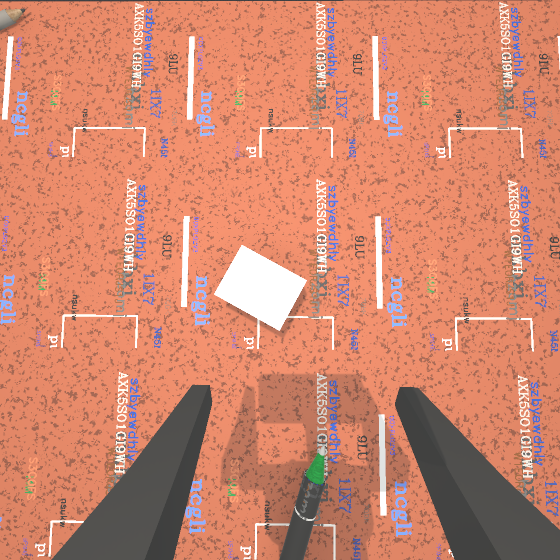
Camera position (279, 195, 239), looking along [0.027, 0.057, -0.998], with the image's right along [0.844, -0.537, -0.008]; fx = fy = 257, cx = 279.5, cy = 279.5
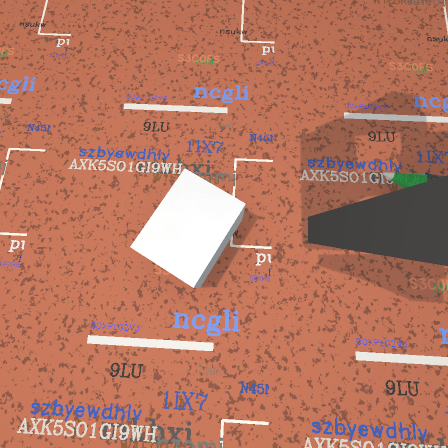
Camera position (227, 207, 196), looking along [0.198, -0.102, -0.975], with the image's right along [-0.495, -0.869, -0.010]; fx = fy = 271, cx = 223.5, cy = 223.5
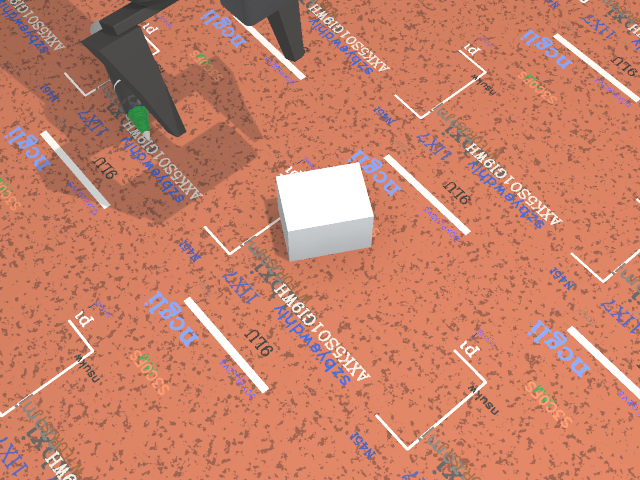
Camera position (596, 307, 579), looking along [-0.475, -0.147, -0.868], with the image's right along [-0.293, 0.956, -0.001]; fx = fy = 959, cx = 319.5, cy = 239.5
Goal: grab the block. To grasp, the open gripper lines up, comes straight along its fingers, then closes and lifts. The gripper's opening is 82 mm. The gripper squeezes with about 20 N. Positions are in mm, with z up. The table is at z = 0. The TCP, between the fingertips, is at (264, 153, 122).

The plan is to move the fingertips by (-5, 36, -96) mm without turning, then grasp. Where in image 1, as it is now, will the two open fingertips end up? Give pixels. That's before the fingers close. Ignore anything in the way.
(215, 314) and (315, 315)

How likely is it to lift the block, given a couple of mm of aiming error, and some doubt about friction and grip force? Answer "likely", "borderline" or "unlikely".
unlikely
